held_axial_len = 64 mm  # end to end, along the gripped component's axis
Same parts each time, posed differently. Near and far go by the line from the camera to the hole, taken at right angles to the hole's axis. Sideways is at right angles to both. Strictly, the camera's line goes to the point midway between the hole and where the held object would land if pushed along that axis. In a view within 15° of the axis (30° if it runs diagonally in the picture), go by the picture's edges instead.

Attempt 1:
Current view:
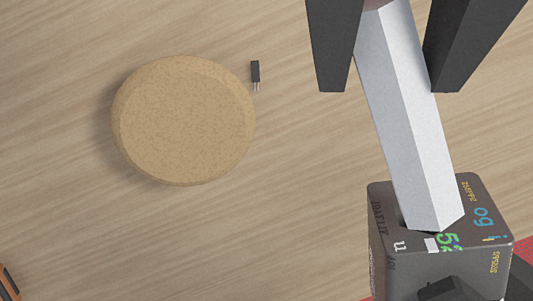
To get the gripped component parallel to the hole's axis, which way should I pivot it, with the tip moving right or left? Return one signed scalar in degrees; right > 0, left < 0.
-14.7
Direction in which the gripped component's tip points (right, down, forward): [0.36, 0.86, 0.35]

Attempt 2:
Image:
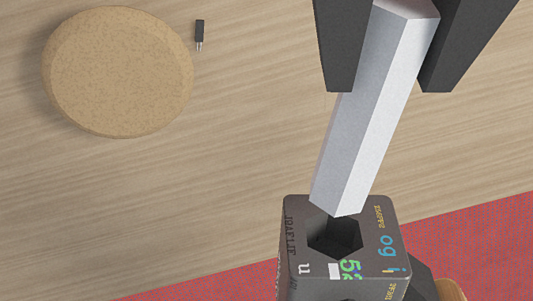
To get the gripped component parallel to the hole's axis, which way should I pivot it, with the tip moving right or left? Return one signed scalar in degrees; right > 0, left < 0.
6.6
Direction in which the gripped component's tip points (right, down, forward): [-0.14, 0.79, 0.59]

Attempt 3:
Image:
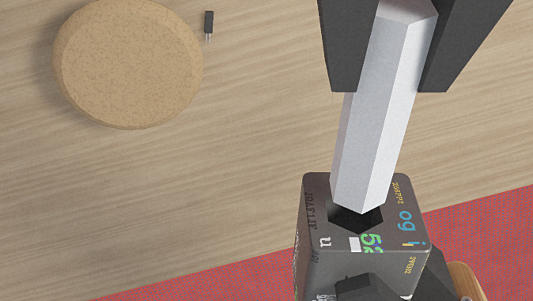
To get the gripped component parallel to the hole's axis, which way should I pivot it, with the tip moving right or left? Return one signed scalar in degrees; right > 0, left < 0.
0.1
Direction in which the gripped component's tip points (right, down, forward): [0.00, 0.76, 0.64]

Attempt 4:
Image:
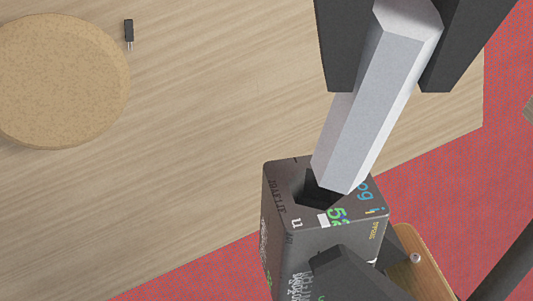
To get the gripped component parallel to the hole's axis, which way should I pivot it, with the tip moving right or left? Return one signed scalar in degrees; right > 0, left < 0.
7.9
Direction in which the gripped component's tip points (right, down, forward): [-0.09, 0.63, 0.77]

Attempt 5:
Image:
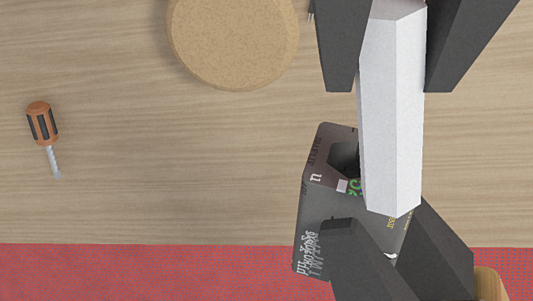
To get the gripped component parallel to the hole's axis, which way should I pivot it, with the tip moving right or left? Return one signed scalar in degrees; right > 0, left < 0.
-11.2
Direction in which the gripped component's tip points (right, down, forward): [0.18, 0.79, 0.59]

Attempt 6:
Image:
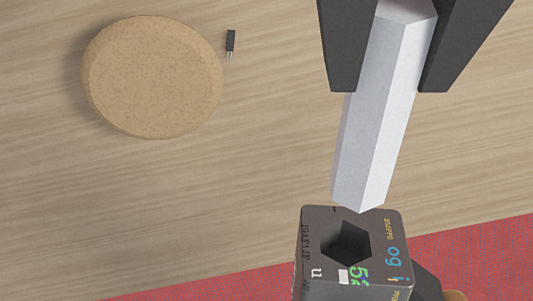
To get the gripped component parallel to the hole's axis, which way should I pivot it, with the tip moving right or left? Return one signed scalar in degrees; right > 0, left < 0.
0.3
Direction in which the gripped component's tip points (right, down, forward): [0.00, 0.76, 0.65]

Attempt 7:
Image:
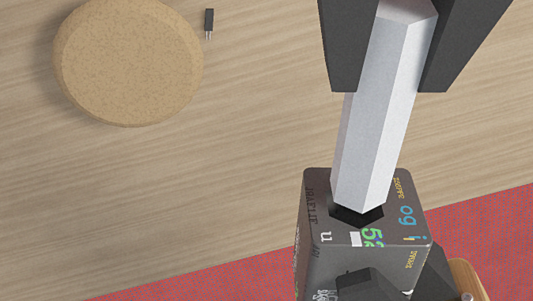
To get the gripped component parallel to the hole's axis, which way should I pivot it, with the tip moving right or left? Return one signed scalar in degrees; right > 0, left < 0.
0.0
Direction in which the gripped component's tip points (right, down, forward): [0.00, 0.76, 0.65]

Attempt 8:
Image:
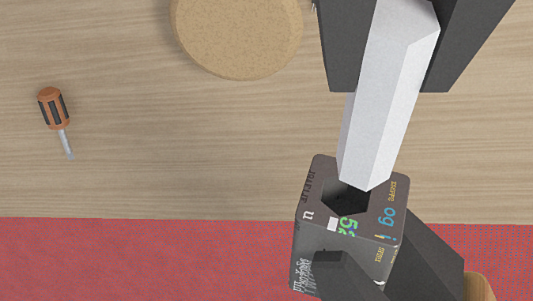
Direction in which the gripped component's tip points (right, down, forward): [0.06, 0.61, 0.79]
